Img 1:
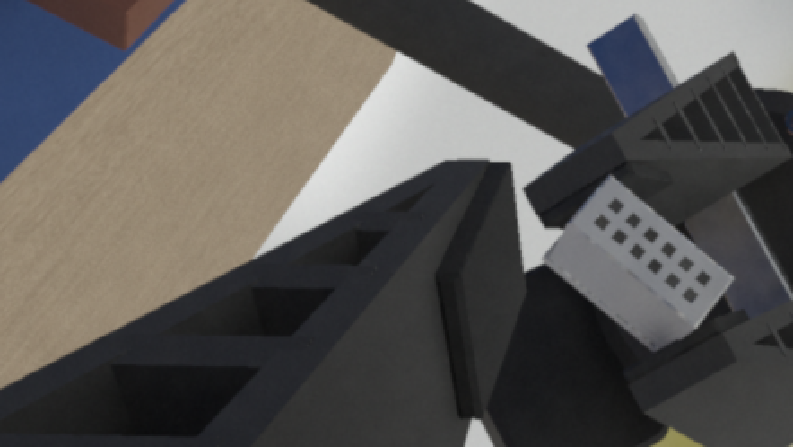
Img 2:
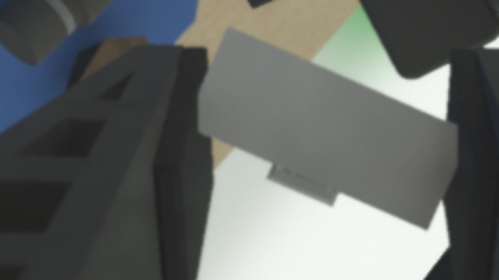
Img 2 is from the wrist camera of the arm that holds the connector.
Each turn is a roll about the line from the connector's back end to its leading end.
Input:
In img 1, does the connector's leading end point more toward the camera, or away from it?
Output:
Toward
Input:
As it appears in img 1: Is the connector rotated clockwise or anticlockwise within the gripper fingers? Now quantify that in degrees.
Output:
Anticlockwise, 23 deg
